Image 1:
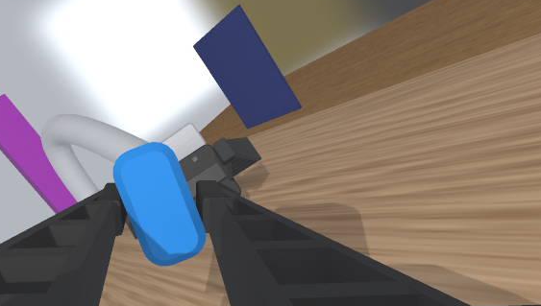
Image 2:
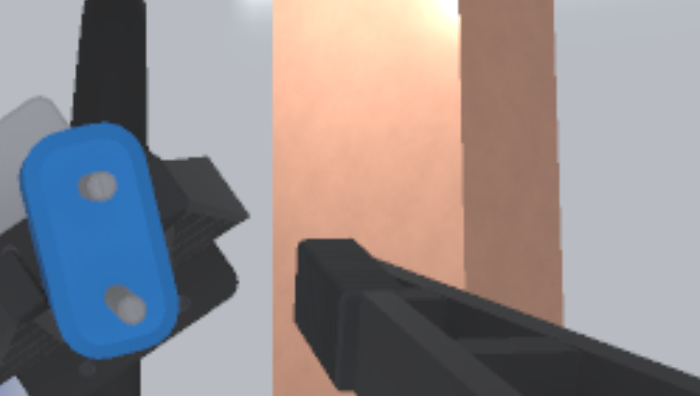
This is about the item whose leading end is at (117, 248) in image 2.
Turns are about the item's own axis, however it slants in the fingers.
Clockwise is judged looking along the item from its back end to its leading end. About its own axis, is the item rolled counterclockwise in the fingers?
Yes
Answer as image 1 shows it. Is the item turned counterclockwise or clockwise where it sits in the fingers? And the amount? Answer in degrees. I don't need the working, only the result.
20 degrees counterclockwise
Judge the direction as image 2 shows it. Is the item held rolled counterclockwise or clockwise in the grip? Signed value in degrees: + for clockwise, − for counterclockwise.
+20
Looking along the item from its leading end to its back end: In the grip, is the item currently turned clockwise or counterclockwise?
Clockwise
